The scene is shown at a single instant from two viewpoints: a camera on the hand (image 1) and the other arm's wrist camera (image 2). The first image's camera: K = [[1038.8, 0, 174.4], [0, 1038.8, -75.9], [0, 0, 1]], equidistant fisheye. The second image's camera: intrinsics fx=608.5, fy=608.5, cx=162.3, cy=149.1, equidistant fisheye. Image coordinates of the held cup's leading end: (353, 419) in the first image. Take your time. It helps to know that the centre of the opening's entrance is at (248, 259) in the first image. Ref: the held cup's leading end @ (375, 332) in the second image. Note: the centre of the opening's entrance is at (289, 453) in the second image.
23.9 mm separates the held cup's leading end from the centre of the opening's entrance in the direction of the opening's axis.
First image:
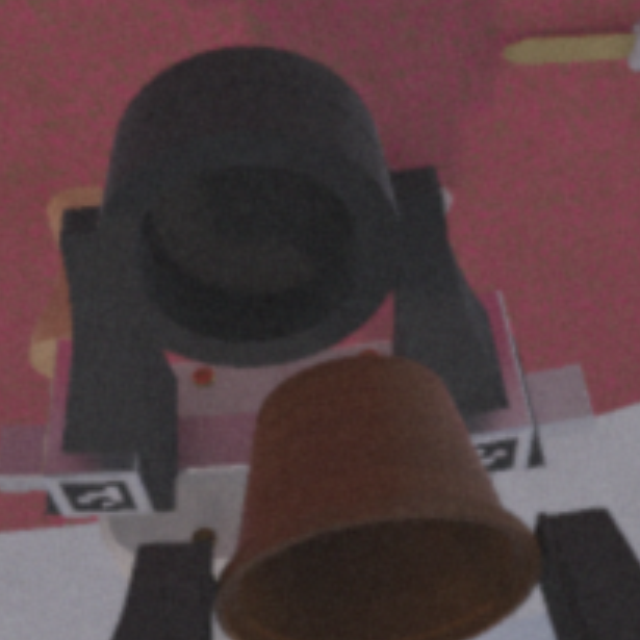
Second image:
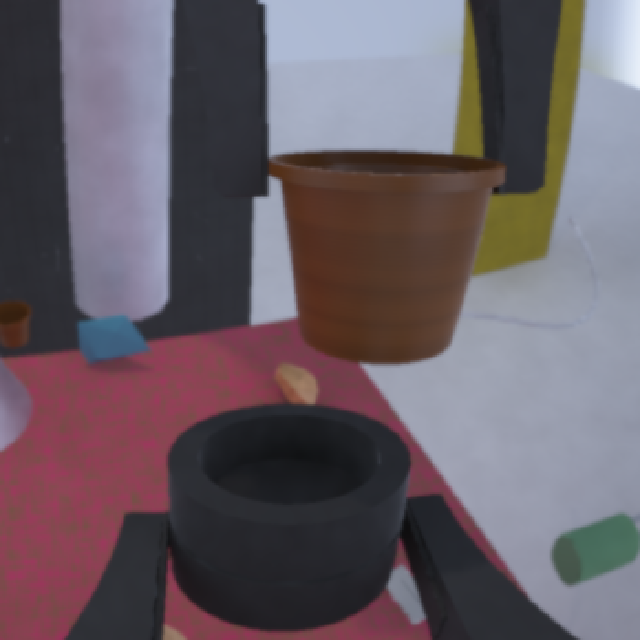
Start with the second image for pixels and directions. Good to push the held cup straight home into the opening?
No. Swing the held cup's back end 2.1 deg left and 2.9 deg away from the camera, pivoting on its leading end. Move the held cup 12.5 mm left and 4.8 mm away from the camera. Then guide it straight in.
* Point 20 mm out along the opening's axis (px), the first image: (250, 364)
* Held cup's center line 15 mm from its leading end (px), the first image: (368, 521)
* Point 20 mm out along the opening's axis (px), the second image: (293, 345)
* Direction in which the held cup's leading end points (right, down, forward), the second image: [0.01, 1.00, 0.09]
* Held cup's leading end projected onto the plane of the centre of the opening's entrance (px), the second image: (364, 470)
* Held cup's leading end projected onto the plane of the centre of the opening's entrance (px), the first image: (337, 291)
